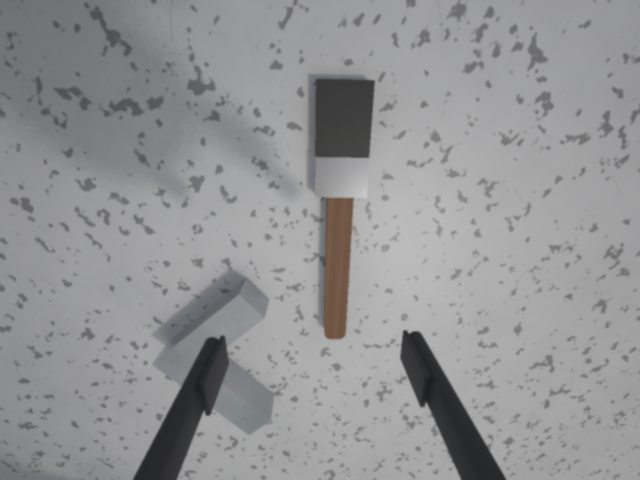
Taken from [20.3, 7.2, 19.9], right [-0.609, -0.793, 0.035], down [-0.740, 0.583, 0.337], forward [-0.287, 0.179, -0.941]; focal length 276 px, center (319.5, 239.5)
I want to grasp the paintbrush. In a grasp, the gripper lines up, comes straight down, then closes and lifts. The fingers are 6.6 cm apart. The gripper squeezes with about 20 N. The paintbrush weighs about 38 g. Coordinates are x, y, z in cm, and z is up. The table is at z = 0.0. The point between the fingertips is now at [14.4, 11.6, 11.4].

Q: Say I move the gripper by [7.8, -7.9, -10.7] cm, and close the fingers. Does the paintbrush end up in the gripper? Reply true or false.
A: true
